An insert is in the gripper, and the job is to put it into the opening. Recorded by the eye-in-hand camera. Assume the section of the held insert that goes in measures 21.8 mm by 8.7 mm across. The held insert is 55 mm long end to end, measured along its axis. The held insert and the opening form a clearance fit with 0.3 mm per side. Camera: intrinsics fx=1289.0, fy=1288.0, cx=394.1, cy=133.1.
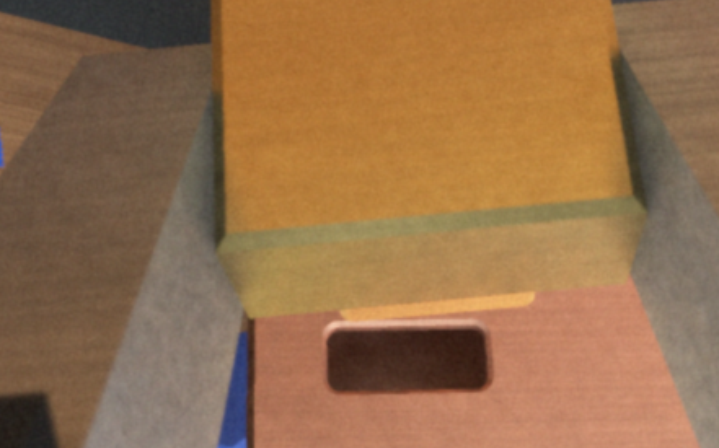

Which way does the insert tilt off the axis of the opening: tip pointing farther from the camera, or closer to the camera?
farther
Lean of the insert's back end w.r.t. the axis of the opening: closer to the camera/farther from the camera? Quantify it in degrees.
closer, 3°
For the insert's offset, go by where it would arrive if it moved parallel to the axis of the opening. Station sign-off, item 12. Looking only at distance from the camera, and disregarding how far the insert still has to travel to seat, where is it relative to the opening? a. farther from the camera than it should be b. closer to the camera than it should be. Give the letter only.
b
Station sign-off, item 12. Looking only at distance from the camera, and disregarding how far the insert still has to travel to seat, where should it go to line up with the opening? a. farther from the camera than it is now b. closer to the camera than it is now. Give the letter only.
a
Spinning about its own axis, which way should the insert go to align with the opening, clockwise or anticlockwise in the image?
It should go clockwise.
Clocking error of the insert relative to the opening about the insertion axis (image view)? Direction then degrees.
CCW 2 deg
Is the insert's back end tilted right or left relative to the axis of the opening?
left
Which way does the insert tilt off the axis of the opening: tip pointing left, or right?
right
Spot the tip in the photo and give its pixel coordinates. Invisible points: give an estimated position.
[435, 280]
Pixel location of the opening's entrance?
[407, 356]
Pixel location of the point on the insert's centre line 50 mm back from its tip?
[415, 68]
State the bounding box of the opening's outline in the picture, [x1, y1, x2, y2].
[326, 323, 490, 390]
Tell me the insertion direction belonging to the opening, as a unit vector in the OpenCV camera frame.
[-0.07, 0.45, 0.89]
